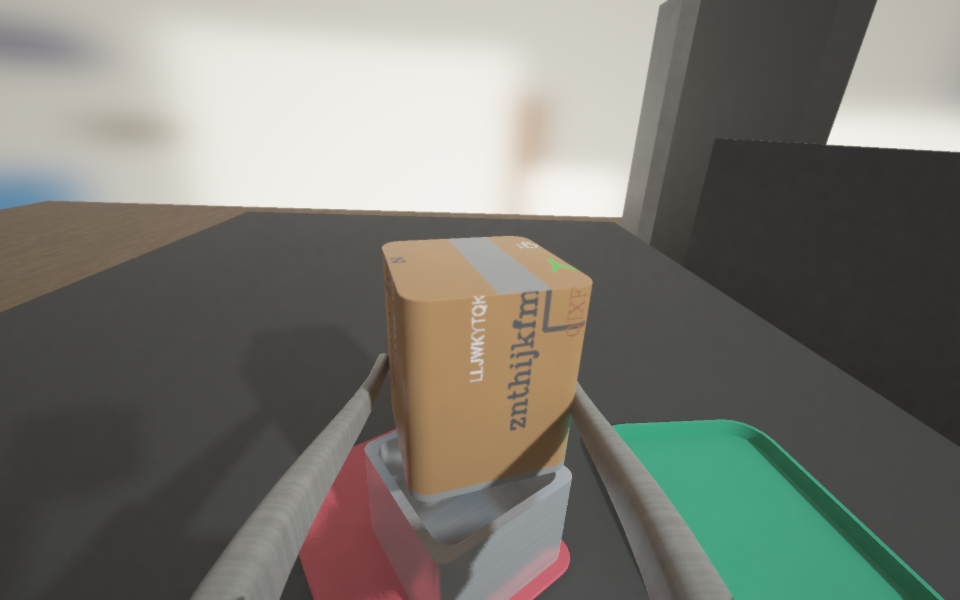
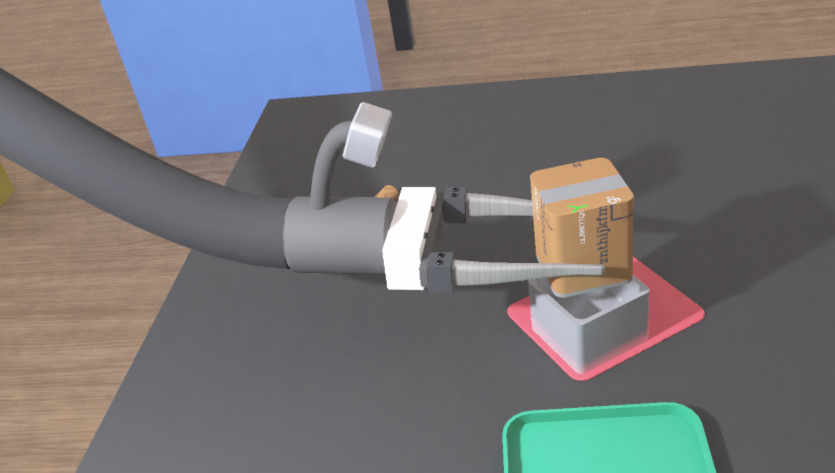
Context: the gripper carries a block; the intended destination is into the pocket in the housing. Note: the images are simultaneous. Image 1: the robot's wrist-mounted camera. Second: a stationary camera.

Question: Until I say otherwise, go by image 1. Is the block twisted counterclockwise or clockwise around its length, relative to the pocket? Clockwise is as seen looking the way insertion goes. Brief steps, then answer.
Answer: Across its leading end, its midline runs from (398,443) to (537,416)
Matched to the pocket, that would run from (406,460) to (525,403)
So it's rolled about 19° clockwise
=> clockwise

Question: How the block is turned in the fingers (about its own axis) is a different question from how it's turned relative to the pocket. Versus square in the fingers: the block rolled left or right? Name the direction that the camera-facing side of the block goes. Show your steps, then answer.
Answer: Across its leading end, its midline runs from (398,443) to (537,416)
Square in the fingers, that would run from (399,427) to (543,431)
So it's rolled about 18° right
=> right

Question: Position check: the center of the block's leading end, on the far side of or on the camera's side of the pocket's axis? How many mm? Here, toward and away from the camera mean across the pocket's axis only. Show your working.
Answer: Image 1: leading end at (471,429), pocket at (465,460)
Image 2: leading end at (583,266), pocket at (587,284)
Let g be the gap along the axis, d the offset away from image 1's camera, and s the offset to the right in image 1
s ≈ 2.1 mm
In image 1 it looks 11.7 mm out along the axis: 0.7 g + 0.71 d - 0.01 s = 11.7
In image 2 it looks -2.7 mm across the axis (right is positive): 1.0 d - 0.01 s = -2.7
Solving: g = 19.5 mm, d = -2.7 mm
=> camera's side, 2.7 mm
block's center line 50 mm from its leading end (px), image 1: (475,317)
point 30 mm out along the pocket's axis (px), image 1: (467,403)
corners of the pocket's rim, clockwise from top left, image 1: (372,447), (479,400), (563,474), (442,553)
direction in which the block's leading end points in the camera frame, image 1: [-0.04, 0.92, 0.40]
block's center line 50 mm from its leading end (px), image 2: (581,210)
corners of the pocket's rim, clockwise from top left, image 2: (532,280), (595,250), (644,289), (579,322)
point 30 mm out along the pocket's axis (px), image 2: (586,252)
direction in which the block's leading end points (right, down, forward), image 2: [0.14, 0.80, 0.59]
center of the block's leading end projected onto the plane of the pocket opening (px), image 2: (583,286)
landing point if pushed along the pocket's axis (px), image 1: (470,465)

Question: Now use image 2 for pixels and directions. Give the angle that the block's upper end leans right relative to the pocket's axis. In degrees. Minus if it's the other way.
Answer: 0
